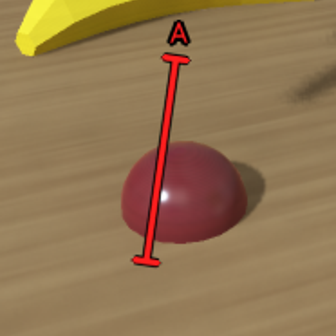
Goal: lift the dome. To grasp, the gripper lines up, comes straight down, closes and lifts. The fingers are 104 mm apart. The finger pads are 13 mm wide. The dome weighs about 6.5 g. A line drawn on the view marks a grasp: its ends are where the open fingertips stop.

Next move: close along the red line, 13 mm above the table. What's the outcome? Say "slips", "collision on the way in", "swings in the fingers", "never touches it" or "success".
slips
